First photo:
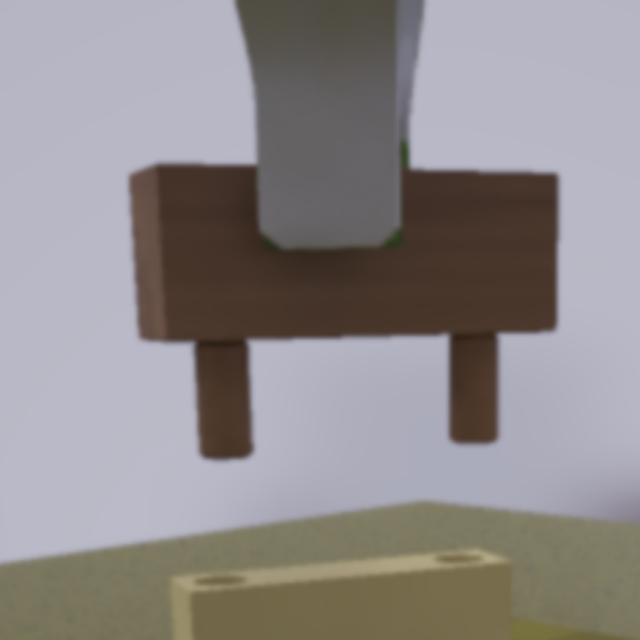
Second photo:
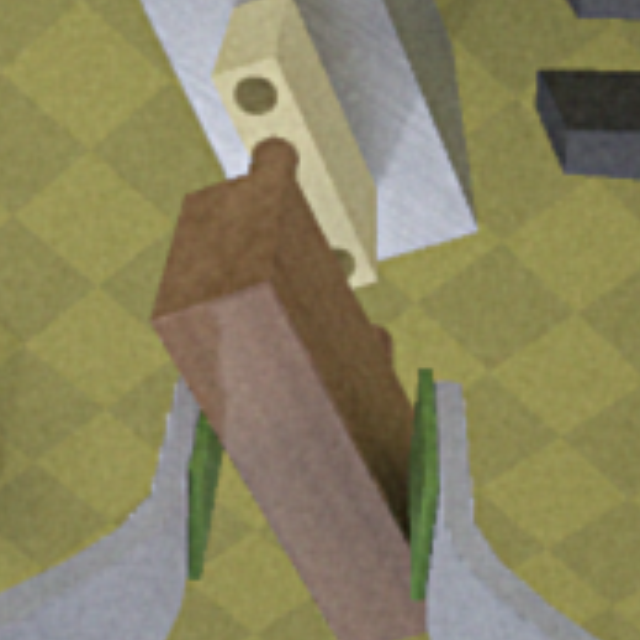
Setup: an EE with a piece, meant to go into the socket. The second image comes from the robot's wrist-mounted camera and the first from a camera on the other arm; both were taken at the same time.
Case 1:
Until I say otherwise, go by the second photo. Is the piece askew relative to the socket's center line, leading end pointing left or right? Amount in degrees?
Left, 1°
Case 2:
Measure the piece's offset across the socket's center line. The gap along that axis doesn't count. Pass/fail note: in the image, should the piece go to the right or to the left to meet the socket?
To the left
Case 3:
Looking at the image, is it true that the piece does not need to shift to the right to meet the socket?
Yes
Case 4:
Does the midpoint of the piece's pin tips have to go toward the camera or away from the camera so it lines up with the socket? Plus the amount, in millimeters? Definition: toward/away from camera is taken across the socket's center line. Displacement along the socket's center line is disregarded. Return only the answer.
Away, 2.8 mm
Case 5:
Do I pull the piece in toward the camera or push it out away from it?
Push it out away from the camera, 2.8 mm.
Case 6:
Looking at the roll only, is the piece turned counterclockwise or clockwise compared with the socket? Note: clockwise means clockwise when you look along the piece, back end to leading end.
Counterclockwise
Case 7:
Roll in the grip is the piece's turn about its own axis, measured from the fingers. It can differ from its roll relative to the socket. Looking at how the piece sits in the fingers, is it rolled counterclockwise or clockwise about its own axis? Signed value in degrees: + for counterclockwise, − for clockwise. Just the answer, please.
27
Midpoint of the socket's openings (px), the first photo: (343, 569)
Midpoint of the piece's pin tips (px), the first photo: (354, 449)
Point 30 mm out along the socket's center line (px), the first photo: (336, 356)
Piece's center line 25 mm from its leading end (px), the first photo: (350, 259)
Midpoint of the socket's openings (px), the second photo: (296, 182)
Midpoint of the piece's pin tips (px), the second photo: (324, 249)
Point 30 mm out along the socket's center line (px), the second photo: (276, 327)
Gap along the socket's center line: 17.7 mm
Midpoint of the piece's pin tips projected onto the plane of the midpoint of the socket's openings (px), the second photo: (330, 172)
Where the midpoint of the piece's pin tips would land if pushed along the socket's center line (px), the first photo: (358, 576)
